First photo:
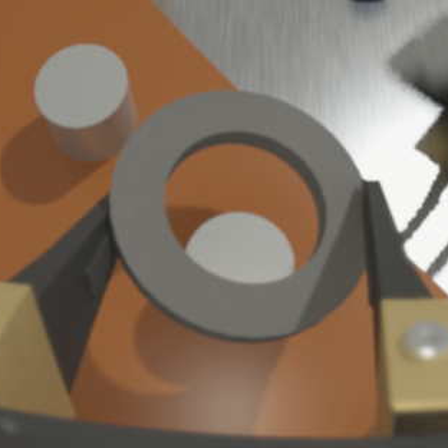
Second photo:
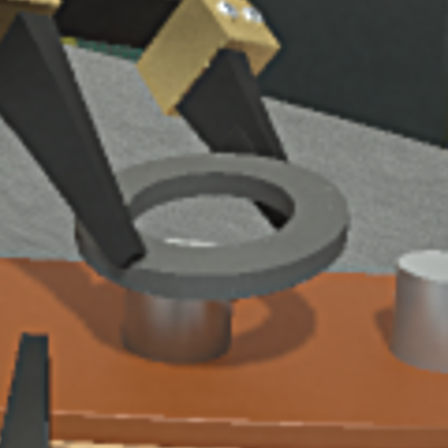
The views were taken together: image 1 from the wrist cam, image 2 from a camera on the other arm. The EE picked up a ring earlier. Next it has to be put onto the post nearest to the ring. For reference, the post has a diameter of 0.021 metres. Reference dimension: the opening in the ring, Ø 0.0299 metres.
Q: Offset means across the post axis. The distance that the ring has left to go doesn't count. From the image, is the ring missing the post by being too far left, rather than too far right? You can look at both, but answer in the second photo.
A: No
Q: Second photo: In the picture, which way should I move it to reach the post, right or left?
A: left
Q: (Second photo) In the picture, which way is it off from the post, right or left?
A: right
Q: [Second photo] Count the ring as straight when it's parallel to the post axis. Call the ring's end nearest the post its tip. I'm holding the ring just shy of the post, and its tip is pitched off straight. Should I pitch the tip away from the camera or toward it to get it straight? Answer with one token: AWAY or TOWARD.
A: TOWARD
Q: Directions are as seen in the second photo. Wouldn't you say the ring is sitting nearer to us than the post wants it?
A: Yes
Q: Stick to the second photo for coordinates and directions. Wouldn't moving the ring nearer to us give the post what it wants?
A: No
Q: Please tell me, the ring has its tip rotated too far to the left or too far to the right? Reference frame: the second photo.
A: Too far to the right.
